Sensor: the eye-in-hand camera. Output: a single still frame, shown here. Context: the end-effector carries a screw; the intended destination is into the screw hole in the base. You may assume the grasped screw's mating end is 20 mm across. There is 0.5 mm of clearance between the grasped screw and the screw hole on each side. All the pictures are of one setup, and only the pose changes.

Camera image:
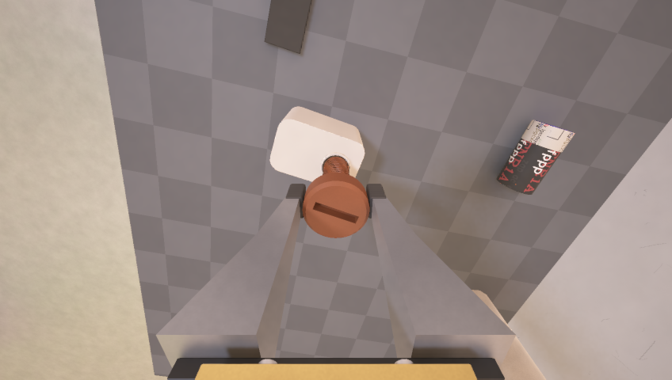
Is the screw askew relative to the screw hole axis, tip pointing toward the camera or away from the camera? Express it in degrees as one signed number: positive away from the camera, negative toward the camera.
0

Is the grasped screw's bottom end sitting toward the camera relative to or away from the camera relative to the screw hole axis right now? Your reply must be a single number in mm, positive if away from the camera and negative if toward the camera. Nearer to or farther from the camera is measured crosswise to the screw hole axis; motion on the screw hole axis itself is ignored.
0

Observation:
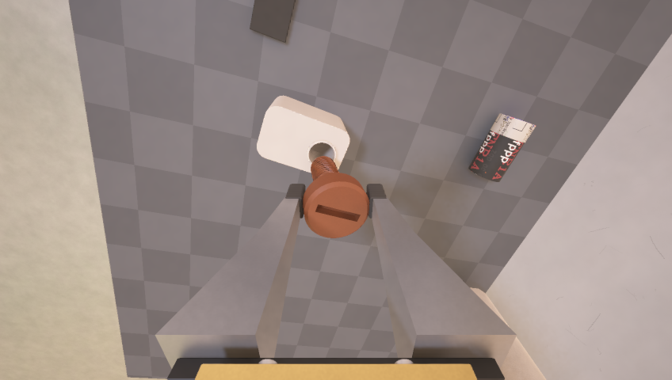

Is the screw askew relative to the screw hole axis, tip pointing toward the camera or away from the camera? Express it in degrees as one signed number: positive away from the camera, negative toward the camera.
-1

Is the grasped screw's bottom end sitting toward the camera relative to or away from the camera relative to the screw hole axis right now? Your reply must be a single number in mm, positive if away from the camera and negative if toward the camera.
6

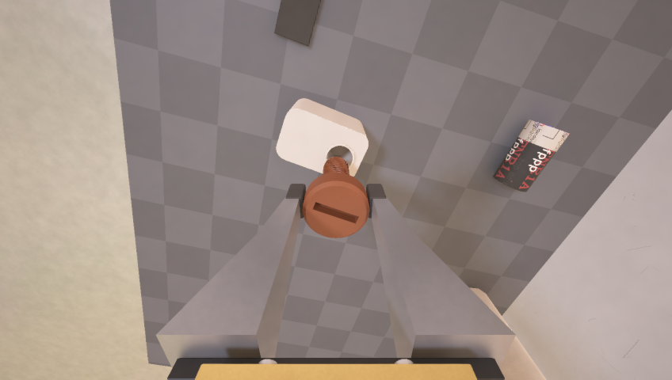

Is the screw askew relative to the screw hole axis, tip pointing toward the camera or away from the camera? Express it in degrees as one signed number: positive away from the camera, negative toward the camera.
0

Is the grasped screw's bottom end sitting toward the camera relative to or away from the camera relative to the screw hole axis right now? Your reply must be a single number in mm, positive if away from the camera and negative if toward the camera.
4

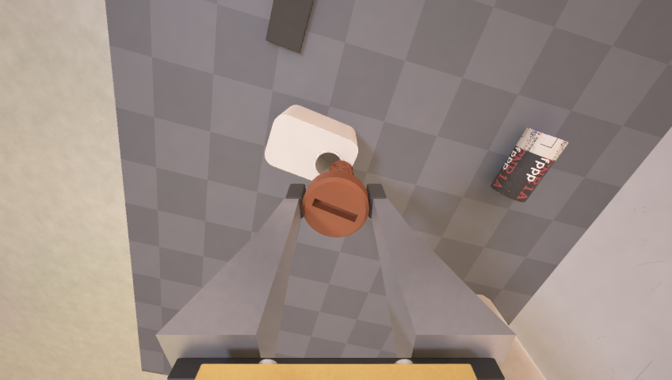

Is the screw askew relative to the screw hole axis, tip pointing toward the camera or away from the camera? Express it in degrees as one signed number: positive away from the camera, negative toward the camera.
2

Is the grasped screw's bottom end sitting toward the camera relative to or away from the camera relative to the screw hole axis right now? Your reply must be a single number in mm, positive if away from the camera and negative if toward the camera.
3

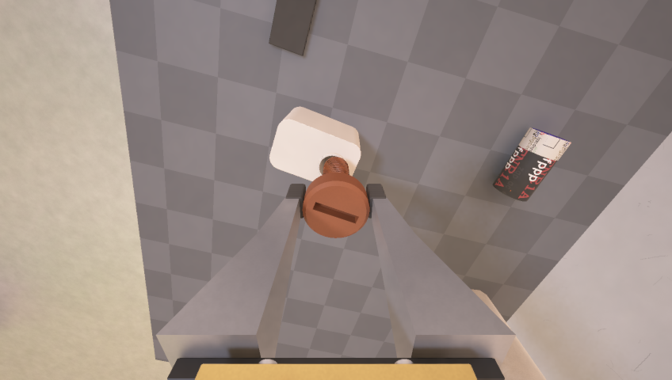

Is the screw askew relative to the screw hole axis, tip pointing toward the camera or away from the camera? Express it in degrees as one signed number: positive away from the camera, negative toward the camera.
1

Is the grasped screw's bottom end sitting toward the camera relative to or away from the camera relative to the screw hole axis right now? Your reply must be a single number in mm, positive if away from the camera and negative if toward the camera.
-3

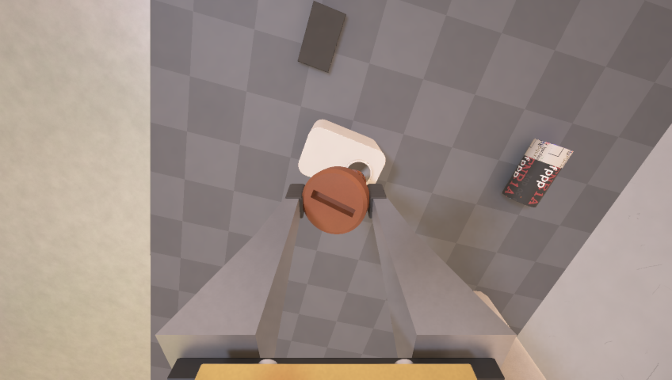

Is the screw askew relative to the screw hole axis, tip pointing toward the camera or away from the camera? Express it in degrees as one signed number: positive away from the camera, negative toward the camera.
12

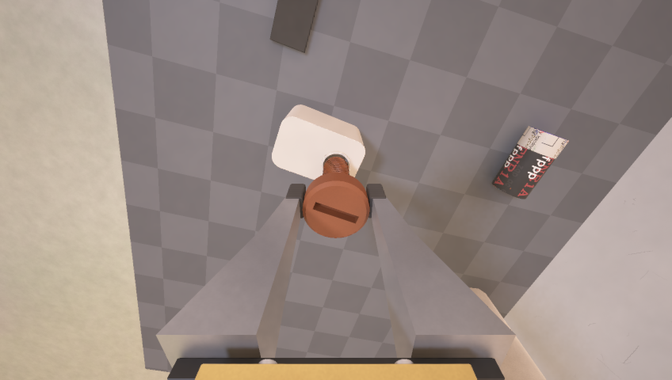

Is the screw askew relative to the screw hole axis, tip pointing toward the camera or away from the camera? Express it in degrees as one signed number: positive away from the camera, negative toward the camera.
0

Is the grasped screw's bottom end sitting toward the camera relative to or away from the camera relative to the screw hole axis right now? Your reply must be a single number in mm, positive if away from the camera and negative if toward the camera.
0

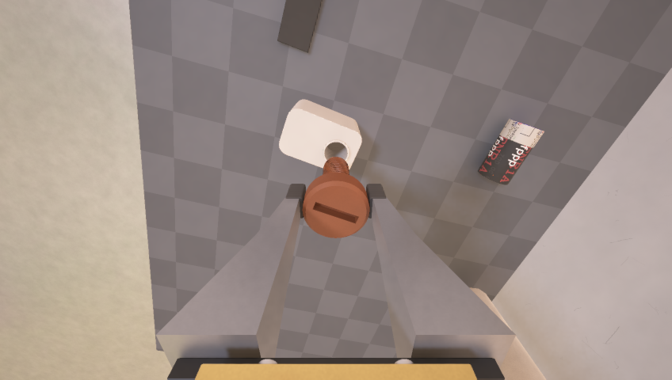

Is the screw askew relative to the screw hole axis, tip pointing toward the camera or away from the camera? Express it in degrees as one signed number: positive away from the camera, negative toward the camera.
0

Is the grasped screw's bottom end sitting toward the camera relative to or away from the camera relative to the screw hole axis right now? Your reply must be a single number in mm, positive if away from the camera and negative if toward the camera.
0
